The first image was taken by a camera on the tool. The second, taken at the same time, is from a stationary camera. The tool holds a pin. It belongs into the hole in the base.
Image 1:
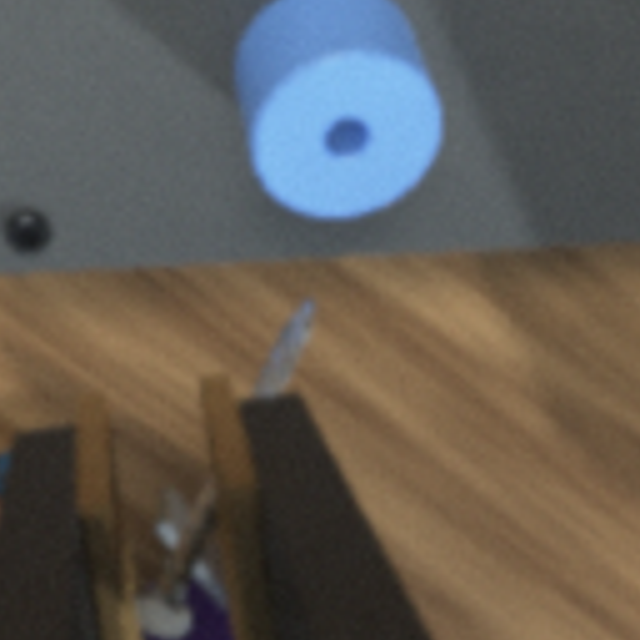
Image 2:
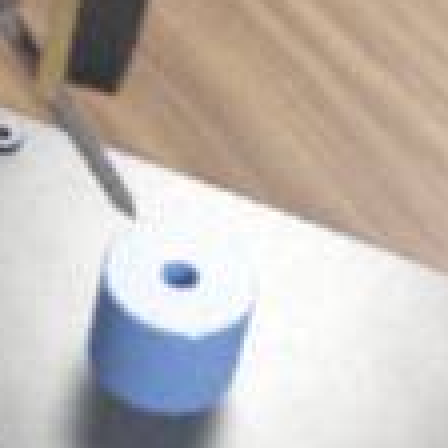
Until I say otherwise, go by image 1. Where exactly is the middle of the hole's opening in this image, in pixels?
(346, 139)
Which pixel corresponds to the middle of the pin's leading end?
(313, 297)
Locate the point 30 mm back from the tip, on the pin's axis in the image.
(165, 597)
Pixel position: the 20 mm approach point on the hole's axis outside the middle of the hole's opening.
(389, 285)
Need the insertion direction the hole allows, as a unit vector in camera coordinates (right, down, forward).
[-0.04, -0.68, 0.73]
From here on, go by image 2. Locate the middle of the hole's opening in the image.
(180, 275)
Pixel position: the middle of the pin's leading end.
(136, 221)
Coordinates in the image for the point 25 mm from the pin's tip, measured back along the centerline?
(26, 50)
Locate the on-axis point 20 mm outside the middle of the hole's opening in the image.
(213, 132)
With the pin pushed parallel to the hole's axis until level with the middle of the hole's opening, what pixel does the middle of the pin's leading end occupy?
(118, 306)
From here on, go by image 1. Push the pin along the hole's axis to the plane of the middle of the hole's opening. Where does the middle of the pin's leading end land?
(292, 211)
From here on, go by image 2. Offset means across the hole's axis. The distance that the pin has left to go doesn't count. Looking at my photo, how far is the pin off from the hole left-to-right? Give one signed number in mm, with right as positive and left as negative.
-5 mm
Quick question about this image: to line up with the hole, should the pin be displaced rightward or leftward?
It should be displaced rightward.
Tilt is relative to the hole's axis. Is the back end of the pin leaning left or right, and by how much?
Left, 30.1°
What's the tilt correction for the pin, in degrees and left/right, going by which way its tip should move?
30.1° left
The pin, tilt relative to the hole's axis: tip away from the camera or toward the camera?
away
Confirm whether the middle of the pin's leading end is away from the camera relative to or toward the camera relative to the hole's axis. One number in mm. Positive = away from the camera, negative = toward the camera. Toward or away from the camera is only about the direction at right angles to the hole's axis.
-6
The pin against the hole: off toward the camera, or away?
toward the camera
